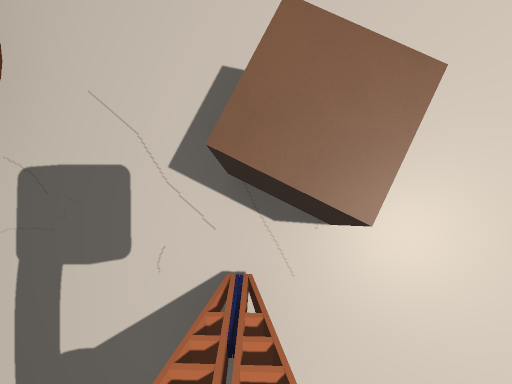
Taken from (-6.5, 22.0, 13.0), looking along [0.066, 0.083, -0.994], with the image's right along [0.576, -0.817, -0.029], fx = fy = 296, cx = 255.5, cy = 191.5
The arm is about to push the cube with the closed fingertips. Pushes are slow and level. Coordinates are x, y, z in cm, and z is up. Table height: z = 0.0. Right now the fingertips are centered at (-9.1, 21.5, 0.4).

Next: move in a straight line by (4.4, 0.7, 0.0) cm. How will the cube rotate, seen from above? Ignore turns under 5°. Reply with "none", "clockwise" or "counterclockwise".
none

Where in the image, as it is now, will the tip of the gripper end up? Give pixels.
(286, 184)

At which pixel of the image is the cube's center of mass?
(312, 131)

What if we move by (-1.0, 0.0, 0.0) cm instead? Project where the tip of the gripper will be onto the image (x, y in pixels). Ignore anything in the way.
(226, 300)
